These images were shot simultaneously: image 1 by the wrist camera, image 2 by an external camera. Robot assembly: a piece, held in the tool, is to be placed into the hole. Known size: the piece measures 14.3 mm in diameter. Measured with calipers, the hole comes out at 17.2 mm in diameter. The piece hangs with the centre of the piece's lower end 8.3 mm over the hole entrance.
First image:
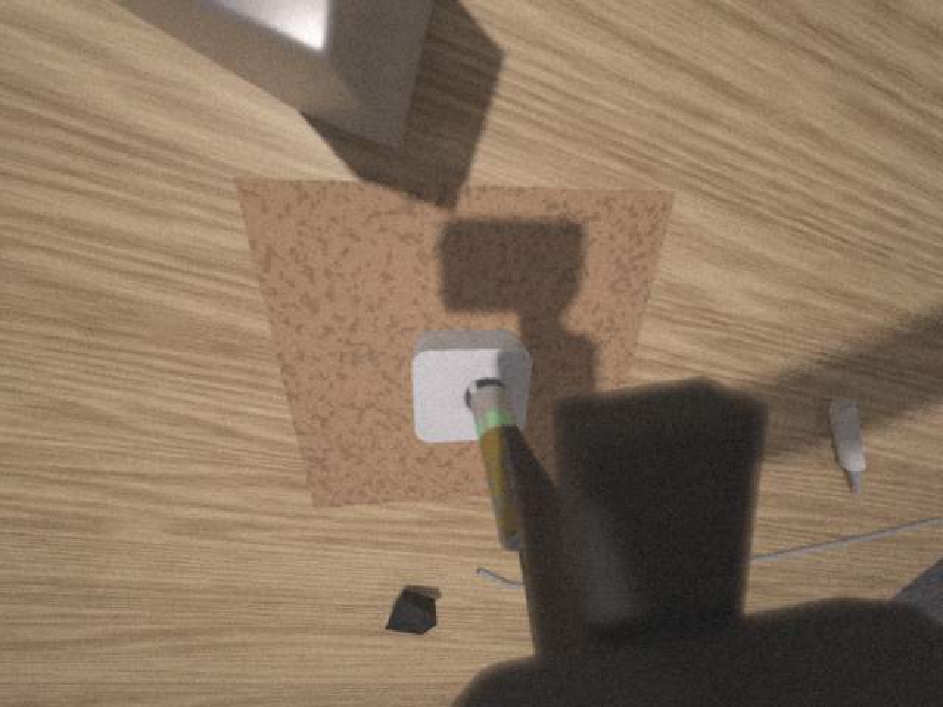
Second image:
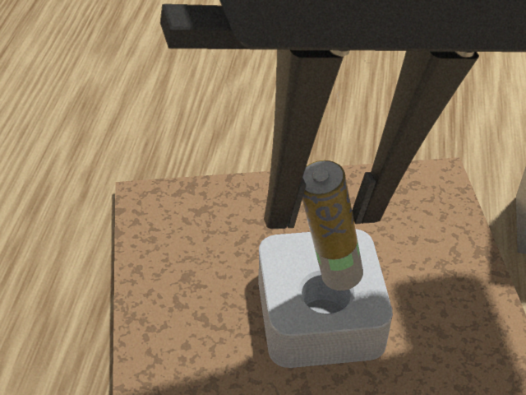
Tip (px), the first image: (489, 398)
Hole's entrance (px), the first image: (486, 398)
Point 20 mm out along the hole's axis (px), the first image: (496, 430)
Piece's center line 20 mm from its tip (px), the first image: (501, 443)
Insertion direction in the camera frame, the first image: [-0.12, -0.43, 0.89]
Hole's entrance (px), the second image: (326, 291)
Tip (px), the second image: (342, 273)
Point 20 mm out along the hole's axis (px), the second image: (330, 253)
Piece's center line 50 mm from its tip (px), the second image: (321, 177)
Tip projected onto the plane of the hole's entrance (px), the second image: (340, 289)
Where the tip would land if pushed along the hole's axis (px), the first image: (486, 387)

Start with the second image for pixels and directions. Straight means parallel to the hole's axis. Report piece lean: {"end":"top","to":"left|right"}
{"end":"top","to":"left"}

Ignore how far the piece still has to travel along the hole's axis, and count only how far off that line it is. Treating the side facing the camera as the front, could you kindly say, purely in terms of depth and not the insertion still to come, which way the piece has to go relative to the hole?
Toward the front

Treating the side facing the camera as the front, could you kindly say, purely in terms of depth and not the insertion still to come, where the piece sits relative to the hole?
Behind it

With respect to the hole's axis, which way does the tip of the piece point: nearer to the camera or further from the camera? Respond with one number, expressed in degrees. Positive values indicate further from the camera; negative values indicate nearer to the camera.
6
